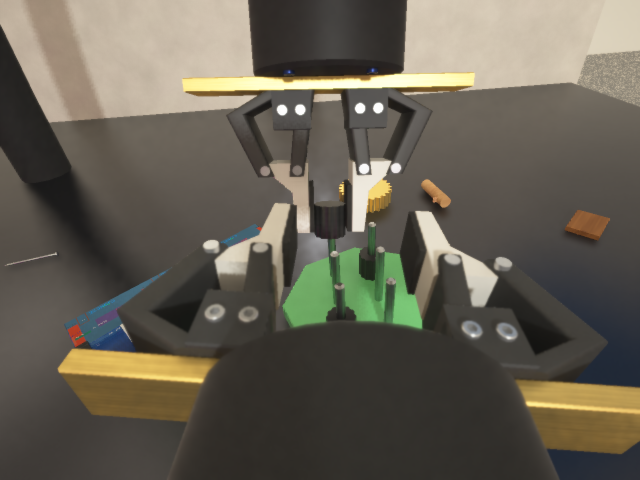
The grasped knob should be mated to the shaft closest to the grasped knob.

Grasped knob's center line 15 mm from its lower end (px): [329, 207]
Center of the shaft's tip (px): [334, 252]
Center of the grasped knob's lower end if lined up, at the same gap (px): [333, 234]
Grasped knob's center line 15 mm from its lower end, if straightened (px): [328, 211]
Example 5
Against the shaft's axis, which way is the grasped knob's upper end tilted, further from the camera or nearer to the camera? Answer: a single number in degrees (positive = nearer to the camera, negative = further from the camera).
-18
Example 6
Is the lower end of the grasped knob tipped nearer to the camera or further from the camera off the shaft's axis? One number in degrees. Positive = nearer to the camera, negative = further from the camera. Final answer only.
18
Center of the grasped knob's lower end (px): [330, 234]
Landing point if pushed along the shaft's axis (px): [331, 252]
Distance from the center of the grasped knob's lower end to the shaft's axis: 0.0019 m
